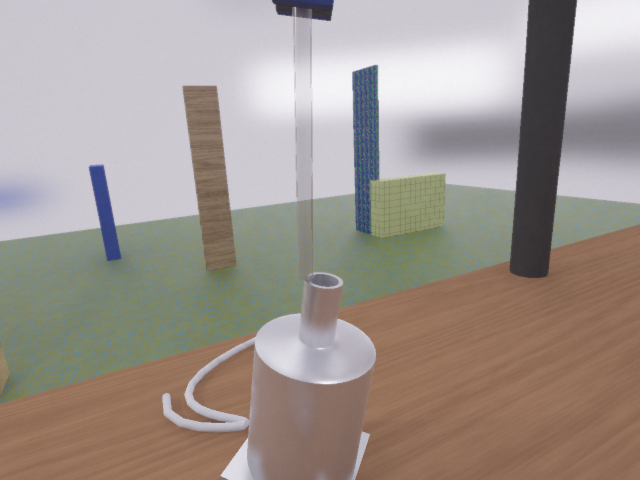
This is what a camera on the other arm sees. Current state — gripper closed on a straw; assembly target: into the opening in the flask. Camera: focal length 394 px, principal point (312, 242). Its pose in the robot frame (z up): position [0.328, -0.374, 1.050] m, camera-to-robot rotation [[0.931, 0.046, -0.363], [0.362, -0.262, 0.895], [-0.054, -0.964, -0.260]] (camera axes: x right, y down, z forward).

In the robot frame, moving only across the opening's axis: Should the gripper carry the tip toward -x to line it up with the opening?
no
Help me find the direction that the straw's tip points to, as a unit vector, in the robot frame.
[-0.06, 0.03, -1.00]
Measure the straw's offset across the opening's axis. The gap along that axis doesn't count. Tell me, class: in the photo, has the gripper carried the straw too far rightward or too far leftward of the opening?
It has carried it too far leftward.
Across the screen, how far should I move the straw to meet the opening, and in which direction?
8.7 mm to the right
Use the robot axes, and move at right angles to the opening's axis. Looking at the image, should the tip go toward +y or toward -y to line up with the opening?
+y
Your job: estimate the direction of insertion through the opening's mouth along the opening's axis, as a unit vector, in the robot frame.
[-0.17, 0.00, -0.98]
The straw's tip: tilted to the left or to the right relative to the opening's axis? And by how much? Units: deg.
right, 7°
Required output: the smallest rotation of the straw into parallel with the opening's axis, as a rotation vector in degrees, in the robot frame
[-2, 6, 0]
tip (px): (305, 277)
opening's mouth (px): (323, 280)
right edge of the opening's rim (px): (339, 282)
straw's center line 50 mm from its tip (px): (304, 169)
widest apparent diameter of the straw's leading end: 16 px
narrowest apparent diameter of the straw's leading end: 6 px
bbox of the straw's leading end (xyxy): [297, 274, 313, 280]
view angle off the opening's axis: 66°
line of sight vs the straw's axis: 67°
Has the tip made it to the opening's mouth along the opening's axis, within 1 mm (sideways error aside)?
yes
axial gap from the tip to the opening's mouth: 0.6 mm
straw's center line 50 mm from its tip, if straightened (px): (317, 170)
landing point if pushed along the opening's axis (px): (305, 278)
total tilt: 7°
